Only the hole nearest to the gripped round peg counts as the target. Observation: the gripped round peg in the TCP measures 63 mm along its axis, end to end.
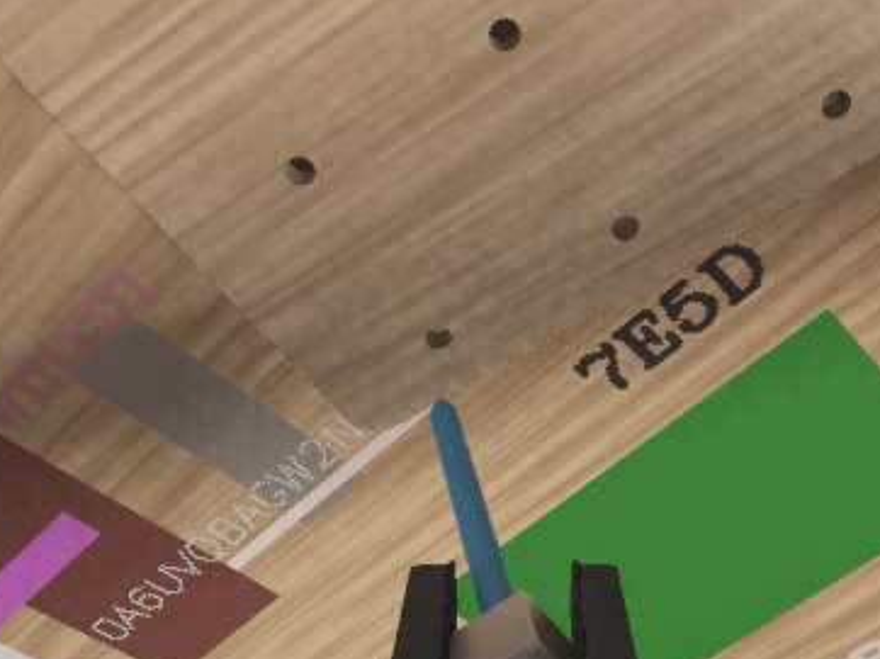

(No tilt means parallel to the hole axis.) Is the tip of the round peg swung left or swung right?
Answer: It's swung left.

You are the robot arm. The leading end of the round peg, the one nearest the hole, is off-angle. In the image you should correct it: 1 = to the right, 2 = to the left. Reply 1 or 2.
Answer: 1

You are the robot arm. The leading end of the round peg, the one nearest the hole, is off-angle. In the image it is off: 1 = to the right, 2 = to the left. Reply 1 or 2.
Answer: 2

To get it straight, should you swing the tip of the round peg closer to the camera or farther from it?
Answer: closer

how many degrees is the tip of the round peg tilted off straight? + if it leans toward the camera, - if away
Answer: -6.1°
